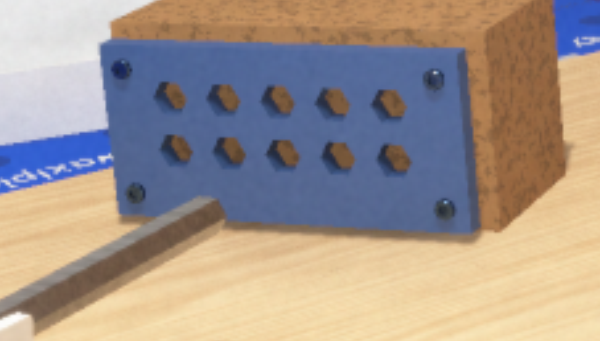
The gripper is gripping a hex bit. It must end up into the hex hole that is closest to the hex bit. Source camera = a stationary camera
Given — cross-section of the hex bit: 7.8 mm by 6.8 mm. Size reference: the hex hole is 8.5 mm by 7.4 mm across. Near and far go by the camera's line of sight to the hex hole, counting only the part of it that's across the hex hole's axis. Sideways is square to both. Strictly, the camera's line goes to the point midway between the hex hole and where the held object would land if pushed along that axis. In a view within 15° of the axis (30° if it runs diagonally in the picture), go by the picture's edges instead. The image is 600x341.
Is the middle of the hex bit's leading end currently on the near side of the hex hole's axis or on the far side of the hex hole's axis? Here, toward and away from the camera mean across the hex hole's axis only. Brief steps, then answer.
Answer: Tip at (209, 214), hex hole at (388, 106)
Gap along the axis ≈ 69.8 mm
Pushed straight in, it lands at (371, 107)
Its miss has a component of 14.4 px to the far side
Scale that way ≈ 4.06 px/mm
Offset = 14.4 / 4.06 = 3.5 mm
=> Far side
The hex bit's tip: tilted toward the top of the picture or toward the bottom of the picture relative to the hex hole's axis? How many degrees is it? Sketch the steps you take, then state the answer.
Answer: Tip at (209, 214)
50 mm back along its center line: (58, 295)
If it were straight, that would be at (59, 313)
The difference has a component of 15.3 px toward the top of the picture
At about 6.04 px/mm, that's 15.3 / 6.04 = 2.5 mm
Its rear end leans asin(2.5 / 50) = 3° that way, so its tip points toward the bottom of the picture
=> Down, 3 degrees
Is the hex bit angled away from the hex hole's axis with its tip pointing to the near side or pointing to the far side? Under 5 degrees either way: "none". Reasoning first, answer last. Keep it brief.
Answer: Tip at (209, 214)
50 mm back along its center line: (58, 295)
If it were straight, that would be at (59, 313)
The difference has a component of 7.7 px to the near side
At about 4.85 px/mm, that's 7.7 / 4.85 = 1.6 mm
Its rear end leans asin(1.6 / 50) = 2° that way, so its tip points to the far side
=> none
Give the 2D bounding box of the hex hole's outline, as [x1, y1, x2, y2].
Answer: [371, 89, 406, 123]
